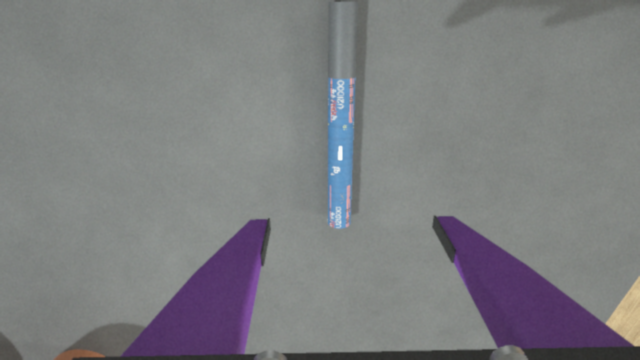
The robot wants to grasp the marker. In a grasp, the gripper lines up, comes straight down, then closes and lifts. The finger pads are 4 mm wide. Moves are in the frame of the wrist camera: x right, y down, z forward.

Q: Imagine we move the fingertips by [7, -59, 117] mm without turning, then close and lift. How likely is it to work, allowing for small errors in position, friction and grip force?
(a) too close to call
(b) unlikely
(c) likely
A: a

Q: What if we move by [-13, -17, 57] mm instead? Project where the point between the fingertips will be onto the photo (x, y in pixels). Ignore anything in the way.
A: [311, 169]

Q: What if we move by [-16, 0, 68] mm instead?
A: [304, 206]

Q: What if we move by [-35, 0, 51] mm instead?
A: [258, 208]

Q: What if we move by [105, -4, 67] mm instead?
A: [563, 198]

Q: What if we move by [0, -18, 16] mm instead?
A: [347, 162]

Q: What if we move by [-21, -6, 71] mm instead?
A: [294, 192]

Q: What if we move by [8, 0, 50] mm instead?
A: [360, 209]
